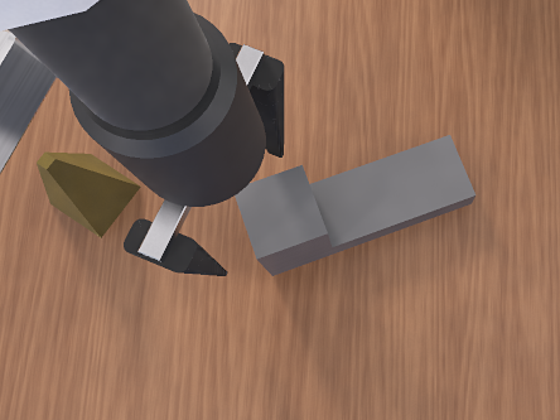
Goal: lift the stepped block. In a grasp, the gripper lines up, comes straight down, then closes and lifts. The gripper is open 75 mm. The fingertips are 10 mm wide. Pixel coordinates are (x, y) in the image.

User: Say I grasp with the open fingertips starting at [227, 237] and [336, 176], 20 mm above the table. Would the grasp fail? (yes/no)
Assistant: no
